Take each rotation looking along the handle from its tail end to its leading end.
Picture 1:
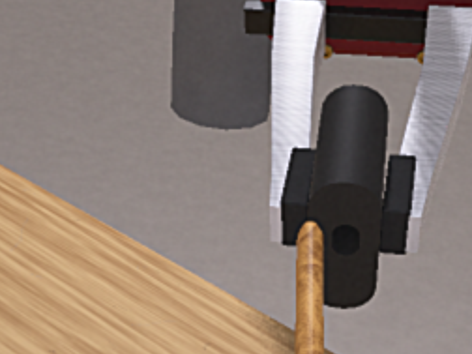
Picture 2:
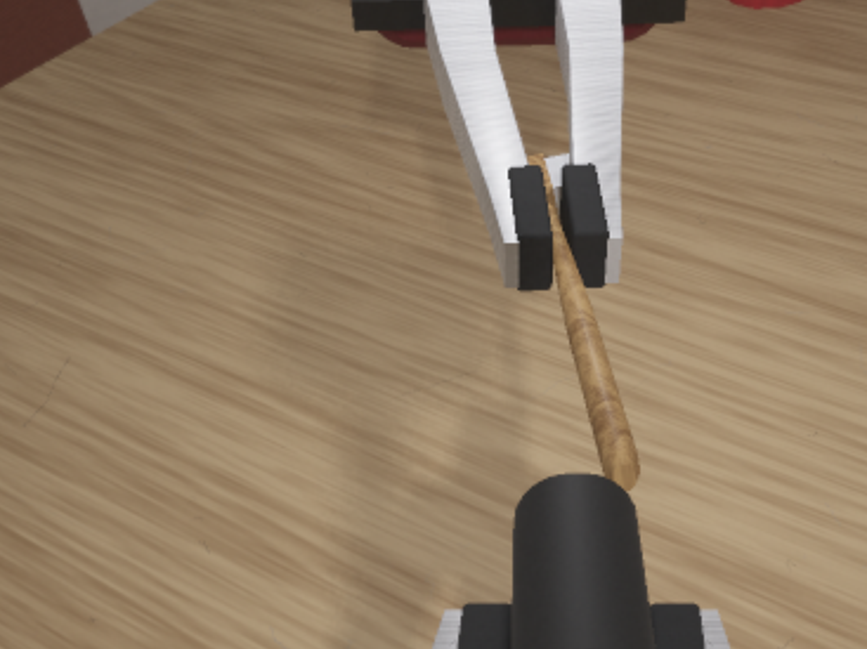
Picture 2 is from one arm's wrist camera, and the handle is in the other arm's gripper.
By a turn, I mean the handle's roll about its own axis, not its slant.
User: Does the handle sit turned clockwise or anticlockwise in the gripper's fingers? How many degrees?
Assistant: clockwise, 10°
